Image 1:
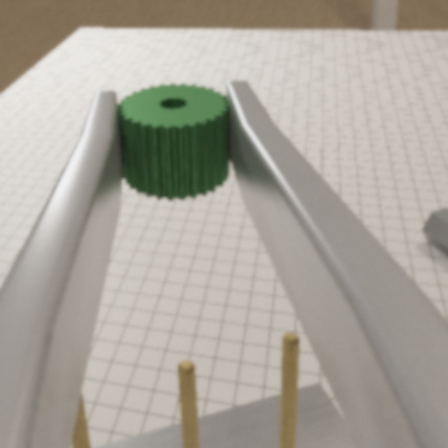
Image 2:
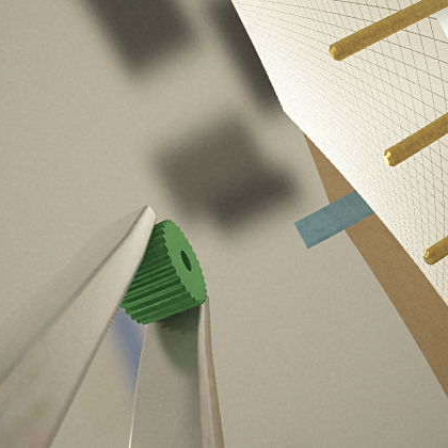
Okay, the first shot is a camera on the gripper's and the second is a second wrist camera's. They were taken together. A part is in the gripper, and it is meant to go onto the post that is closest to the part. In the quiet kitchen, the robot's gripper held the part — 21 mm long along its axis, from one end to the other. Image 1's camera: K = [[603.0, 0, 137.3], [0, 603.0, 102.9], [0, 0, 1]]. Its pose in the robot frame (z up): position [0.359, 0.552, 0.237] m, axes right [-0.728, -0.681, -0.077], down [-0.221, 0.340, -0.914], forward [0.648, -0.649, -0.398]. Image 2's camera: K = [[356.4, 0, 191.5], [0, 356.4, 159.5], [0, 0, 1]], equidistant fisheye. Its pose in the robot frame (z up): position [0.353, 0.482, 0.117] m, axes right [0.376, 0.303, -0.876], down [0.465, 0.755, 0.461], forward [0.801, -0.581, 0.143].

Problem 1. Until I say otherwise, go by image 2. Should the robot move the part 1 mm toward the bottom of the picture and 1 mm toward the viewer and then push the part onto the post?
Yes. It's already straight, so go ahead.
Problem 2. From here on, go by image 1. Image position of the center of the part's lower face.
[175, 172]
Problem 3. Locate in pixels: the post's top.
[186, 364]
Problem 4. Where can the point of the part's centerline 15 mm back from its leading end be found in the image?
[174, 124]
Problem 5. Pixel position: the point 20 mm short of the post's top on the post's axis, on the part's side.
[183, 317]
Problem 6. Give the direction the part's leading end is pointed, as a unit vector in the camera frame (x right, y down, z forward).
[0.06, 0.92, 0.40]
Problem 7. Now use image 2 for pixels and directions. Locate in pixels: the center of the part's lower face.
[186, 260]
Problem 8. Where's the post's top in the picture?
[386, 160]
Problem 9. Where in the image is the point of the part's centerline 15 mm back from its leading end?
[146, 277]
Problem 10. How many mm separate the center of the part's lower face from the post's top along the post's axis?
72 mm
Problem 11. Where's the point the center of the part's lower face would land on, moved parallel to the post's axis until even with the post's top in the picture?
[384, 158]
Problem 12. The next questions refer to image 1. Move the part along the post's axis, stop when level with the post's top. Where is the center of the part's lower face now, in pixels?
[187, 361]
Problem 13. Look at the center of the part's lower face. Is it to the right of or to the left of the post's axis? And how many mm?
0 mm
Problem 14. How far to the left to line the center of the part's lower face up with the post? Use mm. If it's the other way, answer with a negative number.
0
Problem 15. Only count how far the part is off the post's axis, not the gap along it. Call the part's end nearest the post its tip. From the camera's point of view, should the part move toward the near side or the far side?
Toward the near side.
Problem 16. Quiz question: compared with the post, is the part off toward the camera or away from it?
Away from it
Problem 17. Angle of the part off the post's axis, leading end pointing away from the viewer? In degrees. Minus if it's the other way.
0
